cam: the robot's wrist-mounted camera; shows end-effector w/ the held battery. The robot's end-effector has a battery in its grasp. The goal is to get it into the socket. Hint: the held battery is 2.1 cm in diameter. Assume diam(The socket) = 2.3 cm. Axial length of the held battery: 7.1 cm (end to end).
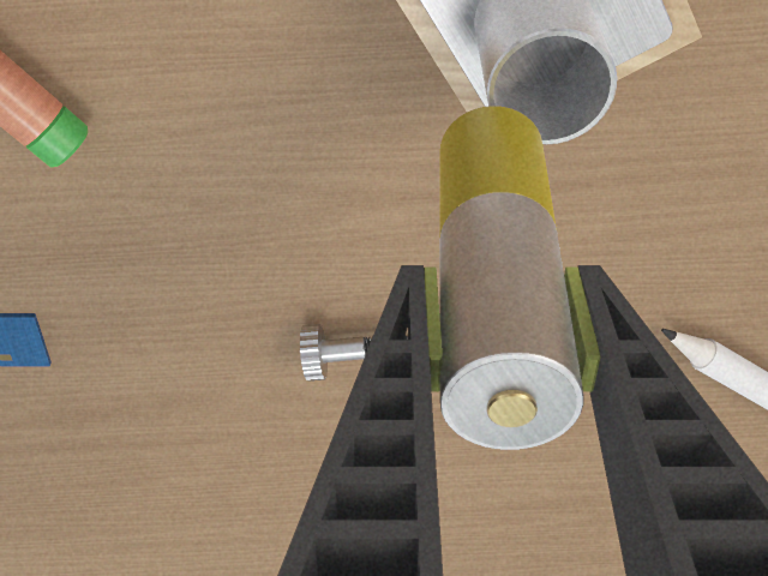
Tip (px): [490, 150]
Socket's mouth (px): [551, 90]
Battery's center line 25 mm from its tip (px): [496, 222]
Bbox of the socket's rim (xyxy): [494, 36, 610, 140]
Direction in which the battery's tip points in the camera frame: [0.05, -0.65, 0.76]
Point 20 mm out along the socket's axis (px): [567, 144]
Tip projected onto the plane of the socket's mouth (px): [490, 146]
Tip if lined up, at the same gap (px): [553, 94]

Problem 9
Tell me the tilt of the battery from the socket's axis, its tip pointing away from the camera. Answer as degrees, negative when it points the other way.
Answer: 0.8

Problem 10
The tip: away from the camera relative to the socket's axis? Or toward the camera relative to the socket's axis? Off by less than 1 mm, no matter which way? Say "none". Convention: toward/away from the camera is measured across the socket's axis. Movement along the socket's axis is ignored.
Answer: Away

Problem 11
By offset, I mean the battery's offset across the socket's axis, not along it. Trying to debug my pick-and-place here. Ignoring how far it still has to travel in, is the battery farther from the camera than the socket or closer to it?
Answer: Farther

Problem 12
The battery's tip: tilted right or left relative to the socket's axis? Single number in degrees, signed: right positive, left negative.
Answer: 2.5

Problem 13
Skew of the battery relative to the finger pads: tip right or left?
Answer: Right
